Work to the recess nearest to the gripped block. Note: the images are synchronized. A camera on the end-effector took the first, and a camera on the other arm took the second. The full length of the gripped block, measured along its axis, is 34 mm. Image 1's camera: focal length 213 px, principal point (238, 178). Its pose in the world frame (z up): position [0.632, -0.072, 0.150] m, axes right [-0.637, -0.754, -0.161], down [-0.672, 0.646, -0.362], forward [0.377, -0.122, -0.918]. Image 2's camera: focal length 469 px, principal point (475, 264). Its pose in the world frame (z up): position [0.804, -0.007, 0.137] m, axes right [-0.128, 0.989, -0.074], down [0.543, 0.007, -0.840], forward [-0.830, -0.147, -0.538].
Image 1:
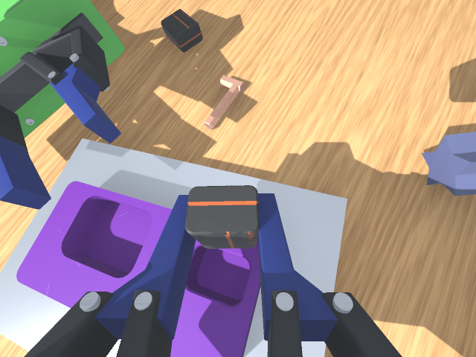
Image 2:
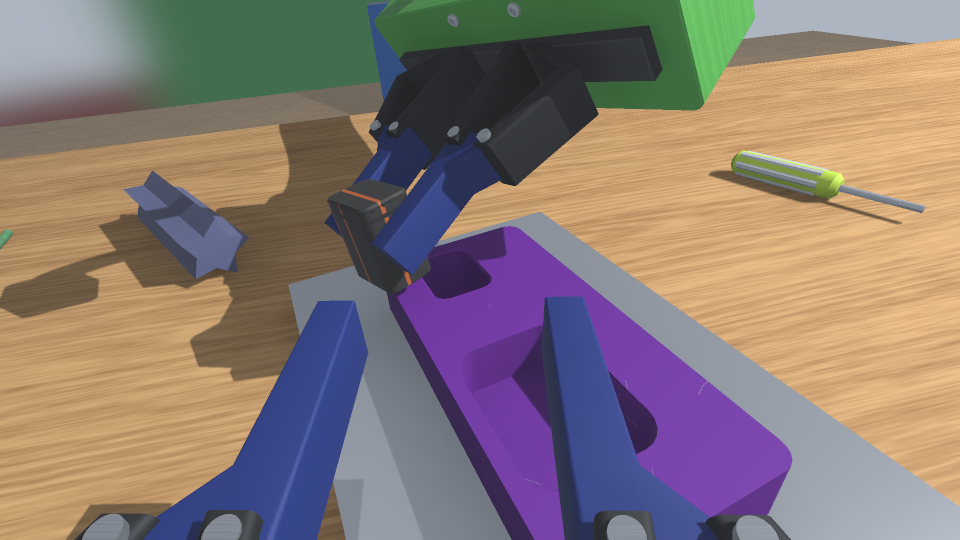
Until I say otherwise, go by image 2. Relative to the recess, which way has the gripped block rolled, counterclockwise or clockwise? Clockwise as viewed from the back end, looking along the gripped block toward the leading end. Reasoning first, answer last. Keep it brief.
Across its leading end, its midline runs from (375, 284) to (412, 261)
Matched to the recess, that would run from (372, 282) to (415, 264)
So it's rolled about 18° counterclockwise
So: Counterclockwise

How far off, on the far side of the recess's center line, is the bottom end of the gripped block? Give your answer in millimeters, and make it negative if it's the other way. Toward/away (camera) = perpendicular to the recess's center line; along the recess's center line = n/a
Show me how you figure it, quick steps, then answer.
Image 2: leading end at (394, 273), recess at (451, 271)
Image 1: leading end at (229, 229), recess at (216, 273)
Let g be the gap along the axis, d the offset away from image 2's camera, and s the offset to the right in image 2
s ≈ -22.3 mm
In image 2 it looks 2.1 mm out along the axis: 0.84 g + 0.55 d + 0.04 s = 2.1
In image 1 it looks -9.5 mm out along the axis: 0.25 g - 0.72 d + 0.65 s = -9.5
Solving: g = 6.6 mm, d = -4.6 mm
So: -4.6

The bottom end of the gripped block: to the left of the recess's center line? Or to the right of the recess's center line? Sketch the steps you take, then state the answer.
Leading end at (394, 273), recess at (451, 271)
Gap along the axis ≈ 6.6 mm
Pushed straight in, it lands at (397, 287)
Its miss has a component of 55.9 px left
Scale that way ≈ 2.51 px/mm
Offset = 55.9 / 2.51 = 22.3 mm
So: Left

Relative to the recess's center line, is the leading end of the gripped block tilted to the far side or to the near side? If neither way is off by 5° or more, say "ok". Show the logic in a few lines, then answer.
If it were straight, the gripped block would be seen about 58° from end-on
It's seen about 61° from end-on
Its back end leans 61 - 58 = 3° to the far side, so its leading end points to the near side
So: ok
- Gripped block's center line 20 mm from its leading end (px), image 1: (225, 218)
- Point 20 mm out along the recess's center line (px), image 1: (205, 275)
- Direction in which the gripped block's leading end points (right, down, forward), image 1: [0.05, 0.45, 0.89]
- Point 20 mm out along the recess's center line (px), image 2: (446, 228)
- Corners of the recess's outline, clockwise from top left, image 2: (412, 262), (461, 247), (494, 282), (438, 300)
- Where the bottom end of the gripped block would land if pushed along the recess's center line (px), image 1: (232, 231)
